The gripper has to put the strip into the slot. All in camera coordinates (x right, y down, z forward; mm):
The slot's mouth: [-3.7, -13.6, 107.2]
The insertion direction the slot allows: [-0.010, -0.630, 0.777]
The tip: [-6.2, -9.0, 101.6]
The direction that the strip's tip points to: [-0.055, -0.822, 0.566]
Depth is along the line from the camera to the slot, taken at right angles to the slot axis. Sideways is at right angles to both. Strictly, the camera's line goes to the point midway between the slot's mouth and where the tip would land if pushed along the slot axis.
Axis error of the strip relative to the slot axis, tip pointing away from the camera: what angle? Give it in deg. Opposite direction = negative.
-16

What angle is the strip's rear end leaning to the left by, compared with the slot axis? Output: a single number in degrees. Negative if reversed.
-4

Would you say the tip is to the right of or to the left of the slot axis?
left
